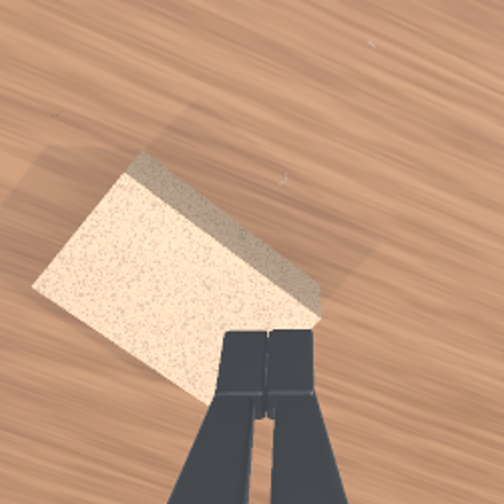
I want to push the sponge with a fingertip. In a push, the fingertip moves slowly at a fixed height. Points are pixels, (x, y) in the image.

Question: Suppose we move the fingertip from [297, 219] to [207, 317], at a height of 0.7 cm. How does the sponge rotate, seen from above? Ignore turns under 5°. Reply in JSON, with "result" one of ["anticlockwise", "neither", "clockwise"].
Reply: {"result": "clockwise"}
